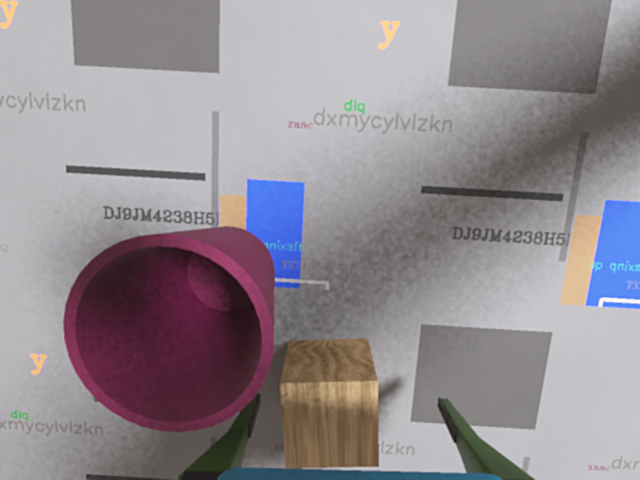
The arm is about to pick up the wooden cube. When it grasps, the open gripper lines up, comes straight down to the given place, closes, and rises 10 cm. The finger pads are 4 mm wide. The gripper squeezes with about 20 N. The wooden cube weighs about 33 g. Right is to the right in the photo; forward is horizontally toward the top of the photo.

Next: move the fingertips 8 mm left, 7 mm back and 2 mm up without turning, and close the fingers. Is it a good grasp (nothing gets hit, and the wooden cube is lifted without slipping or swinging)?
Yes.

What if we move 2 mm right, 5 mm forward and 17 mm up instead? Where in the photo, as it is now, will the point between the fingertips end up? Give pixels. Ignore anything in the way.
(356, 413)

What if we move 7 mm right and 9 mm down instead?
(363, 388)

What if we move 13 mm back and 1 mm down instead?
(348, 426)
